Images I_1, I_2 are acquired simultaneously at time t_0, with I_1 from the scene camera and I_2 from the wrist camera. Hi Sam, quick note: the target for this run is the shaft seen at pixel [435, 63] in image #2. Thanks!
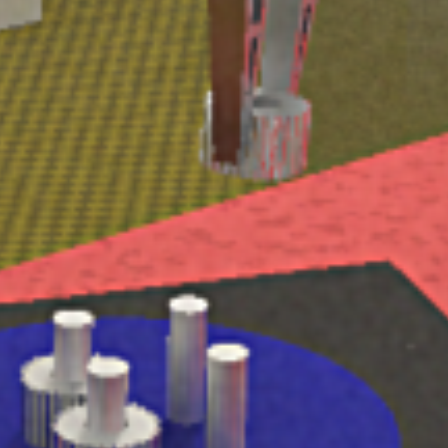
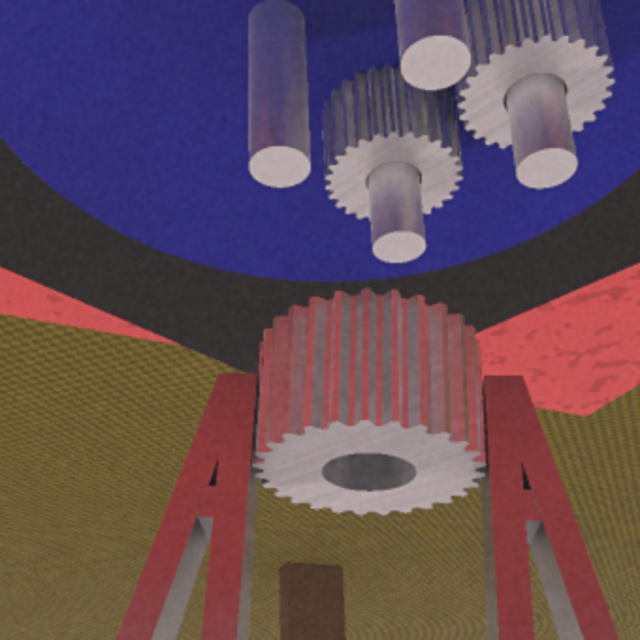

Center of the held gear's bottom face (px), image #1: (252, 163)
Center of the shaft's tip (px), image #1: (227, 352)
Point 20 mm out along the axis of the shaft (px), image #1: (230, 267)
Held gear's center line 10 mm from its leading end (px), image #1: (256, 120)
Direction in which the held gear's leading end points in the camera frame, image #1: [-0.10, 0.97, 0.21]
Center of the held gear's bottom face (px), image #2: (370, 352)
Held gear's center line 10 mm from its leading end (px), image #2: (369, 436)
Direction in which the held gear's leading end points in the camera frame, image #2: [0.02, -0.91, 0.42]
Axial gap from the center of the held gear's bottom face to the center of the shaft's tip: 0.0406 m
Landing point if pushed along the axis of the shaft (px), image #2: (351, 64)
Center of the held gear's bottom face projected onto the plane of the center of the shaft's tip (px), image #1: (247, 334)
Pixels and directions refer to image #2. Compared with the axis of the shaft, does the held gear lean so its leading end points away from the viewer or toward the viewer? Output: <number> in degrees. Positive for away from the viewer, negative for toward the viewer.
3
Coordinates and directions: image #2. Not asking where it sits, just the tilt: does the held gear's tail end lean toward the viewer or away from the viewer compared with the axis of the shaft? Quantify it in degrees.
3° toward
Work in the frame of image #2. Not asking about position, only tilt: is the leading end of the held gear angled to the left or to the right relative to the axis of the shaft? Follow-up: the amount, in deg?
3° right
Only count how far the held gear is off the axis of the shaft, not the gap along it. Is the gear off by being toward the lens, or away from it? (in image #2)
Toward the lens, 1.5 mm.
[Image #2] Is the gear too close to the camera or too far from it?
Too close
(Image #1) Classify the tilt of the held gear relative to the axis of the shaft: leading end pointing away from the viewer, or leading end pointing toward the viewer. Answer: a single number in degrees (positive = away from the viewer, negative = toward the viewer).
-3
